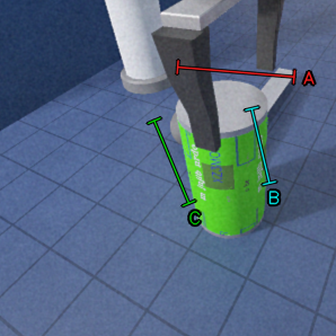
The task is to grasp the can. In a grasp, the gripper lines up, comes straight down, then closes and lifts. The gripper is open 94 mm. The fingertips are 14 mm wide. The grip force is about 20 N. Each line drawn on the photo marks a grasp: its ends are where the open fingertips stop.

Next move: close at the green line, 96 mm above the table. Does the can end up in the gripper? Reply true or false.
false
